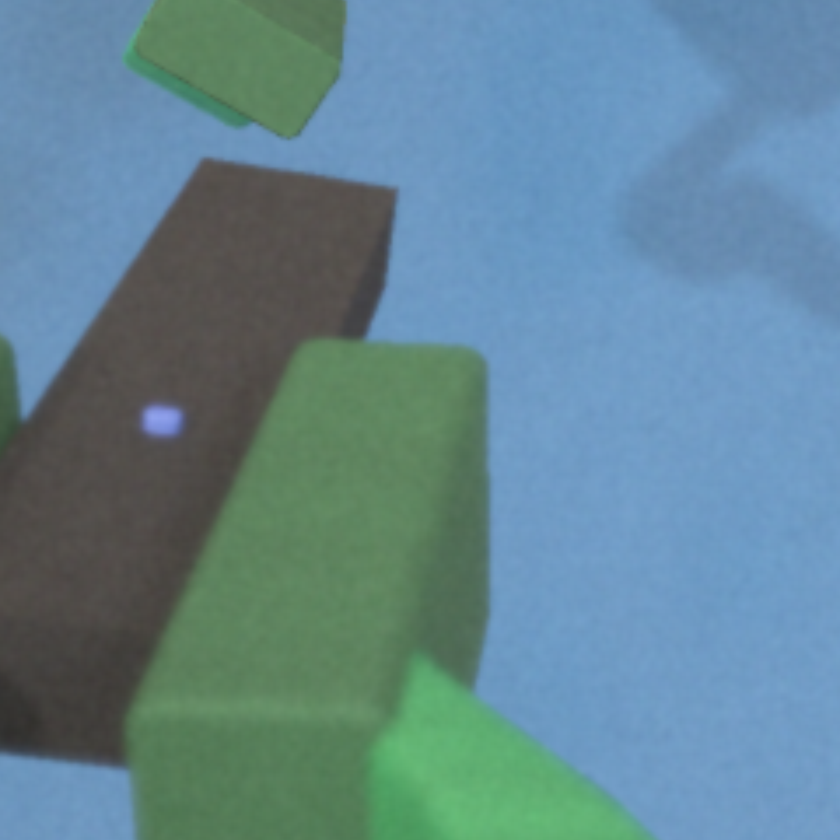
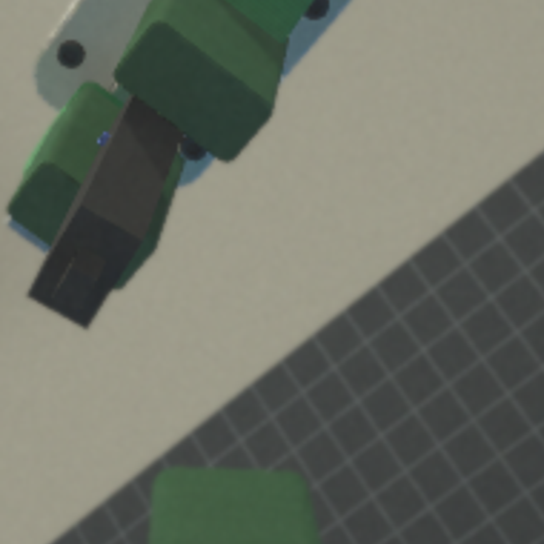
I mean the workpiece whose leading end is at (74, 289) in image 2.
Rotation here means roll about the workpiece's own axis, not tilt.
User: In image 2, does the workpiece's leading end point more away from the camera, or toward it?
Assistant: toward
